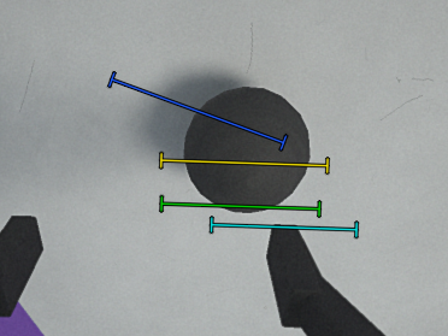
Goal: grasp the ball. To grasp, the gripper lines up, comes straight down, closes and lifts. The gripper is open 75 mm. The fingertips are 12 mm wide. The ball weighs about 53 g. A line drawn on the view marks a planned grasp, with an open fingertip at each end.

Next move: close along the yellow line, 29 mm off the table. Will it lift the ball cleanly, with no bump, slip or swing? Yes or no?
Yes
